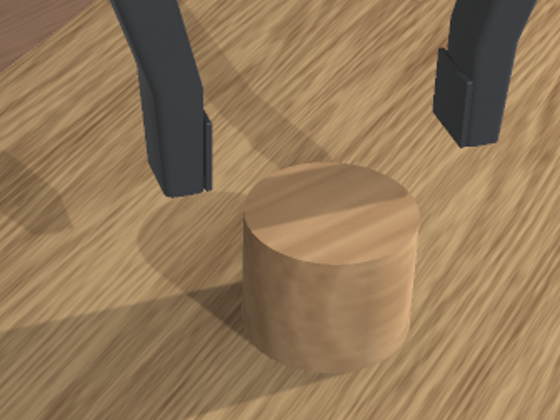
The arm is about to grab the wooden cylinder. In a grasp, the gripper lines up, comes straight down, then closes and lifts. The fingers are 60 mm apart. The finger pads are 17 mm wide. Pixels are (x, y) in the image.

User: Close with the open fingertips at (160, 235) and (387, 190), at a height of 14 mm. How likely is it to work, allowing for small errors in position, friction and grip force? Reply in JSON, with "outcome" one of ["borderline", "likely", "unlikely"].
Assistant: {"outcome": "unlikely"}
